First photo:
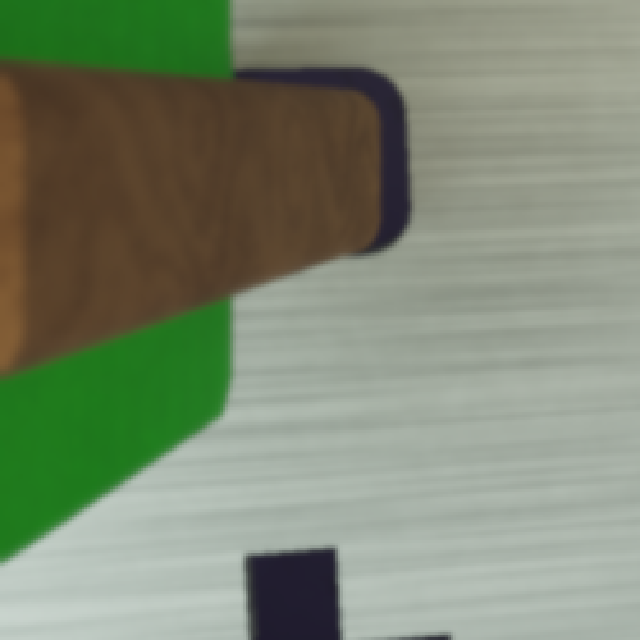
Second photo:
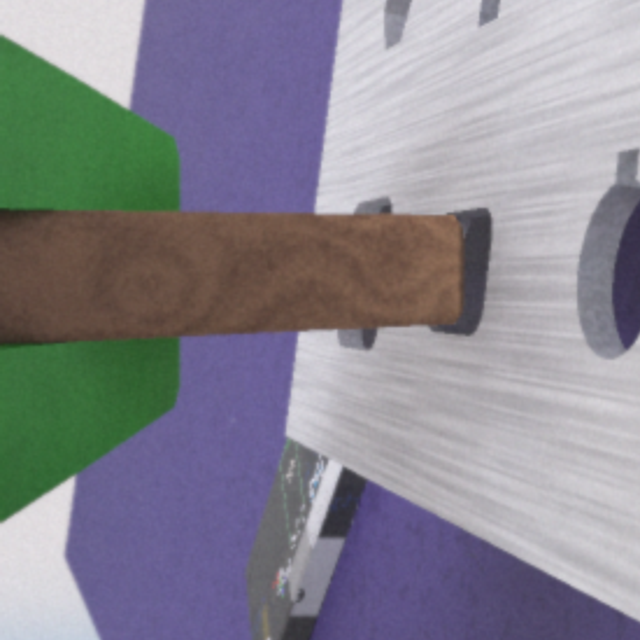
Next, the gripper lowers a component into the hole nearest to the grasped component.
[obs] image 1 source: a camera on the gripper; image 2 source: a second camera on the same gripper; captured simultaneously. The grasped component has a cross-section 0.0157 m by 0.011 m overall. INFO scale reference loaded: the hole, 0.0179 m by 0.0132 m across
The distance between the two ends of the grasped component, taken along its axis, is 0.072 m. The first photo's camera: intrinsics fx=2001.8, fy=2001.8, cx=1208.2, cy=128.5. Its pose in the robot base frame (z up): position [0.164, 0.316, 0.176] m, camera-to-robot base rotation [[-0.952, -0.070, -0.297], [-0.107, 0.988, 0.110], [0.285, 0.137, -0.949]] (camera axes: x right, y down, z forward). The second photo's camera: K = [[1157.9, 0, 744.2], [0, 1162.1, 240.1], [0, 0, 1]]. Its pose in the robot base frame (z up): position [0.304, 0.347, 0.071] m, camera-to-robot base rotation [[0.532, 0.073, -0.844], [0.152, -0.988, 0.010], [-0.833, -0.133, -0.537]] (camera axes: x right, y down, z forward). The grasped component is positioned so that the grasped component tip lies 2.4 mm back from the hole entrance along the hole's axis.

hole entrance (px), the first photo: (267, 165)
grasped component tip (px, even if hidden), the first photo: (255, 172)
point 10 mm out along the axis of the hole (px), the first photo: (242, 189)
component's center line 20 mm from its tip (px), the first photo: (176, 180)
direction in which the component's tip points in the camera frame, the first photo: [-0.24, 0.00, 0.97]
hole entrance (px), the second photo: (457, 271)
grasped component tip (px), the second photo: (437, 268)
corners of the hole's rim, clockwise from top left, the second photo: (438, 214), (495, 205), (480, 337), (424, 331)
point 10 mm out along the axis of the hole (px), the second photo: (362, 260)
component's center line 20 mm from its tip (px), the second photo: (233, 271)
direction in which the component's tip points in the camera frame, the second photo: [0.81, 0.00, 0.58]
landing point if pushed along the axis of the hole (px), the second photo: (459, 271)
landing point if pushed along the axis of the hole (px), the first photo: (261, 166)
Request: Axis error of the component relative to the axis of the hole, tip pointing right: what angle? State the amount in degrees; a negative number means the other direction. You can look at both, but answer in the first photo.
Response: +3
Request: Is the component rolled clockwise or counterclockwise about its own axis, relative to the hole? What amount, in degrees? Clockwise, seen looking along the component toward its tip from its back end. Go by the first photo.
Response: 2 degrees clockwise
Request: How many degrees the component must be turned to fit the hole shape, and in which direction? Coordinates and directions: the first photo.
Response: 2° counterclockwise
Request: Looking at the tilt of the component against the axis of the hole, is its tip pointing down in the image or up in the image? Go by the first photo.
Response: down
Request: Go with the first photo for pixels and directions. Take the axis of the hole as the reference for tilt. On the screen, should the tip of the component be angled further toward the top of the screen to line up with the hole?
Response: Yes
